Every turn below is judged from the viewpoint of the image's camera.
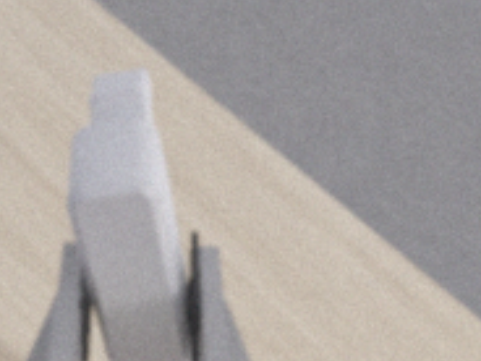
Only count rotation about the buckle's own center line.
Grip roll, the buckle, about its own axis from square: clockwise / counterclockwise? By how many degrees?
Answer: counterclockwise, 11°
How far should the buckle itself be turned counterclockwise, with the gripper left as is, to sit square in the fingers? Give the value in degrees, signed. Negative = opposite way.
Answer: -11
